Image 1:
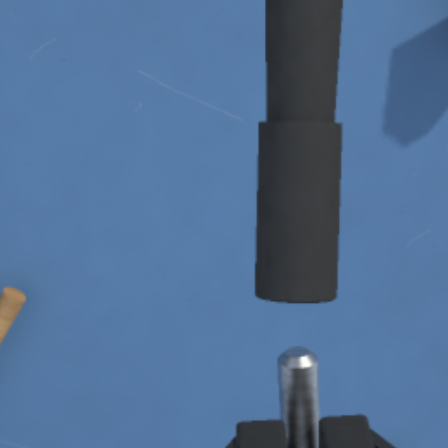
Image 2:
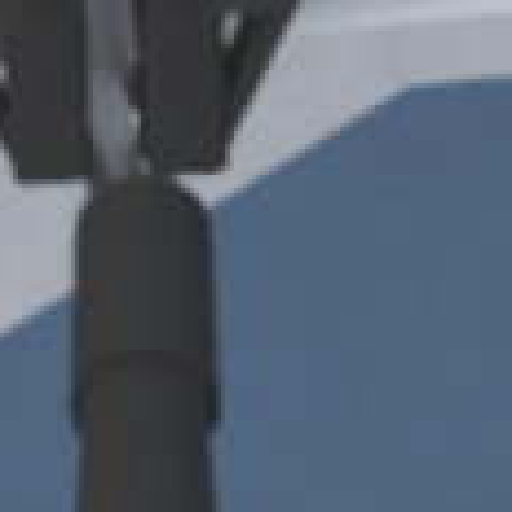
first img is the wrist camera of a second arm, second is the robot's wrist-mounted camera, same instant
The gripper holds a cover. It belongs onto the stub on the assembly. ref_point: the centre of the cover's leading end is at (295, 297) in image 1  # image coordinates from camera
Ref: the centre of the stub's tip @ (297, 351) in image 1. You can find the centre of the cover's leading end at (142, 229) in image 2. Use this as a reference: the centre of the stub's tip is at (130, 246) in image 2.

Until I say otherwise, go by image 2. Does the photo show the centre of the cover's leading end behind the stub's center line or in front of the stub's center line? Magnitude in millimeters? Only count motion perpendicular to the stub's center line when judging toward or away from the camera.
5.4 mm in front
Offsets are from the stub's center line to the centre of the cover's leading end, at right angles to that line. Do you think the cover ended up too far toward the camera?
Yes
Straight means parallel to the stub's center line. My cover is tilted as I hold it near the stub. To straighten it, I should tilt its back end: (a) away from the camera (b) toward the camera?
b
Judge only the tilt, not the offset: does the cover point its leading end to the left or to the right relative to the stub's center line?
right
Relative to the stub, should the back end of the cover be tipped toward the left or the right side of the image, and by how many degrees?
Toward the right side, 7.3 degrees
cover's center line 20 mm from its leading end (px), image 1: (299, 150)
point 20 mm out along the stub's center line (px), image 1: (292, 221)
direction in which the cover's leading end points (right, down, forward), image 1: [-0.02, 1.00, 0.09]
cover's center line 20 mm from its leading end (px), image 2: (144, 379)
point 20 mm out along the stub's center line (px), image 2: (151, 335)
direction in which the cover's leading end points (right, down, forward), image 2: [0.06, -0.65, 0.76]
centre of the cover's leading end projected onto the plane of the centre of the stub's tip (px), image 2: (132, 185)
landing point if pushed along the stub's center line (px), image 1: (298, 369)
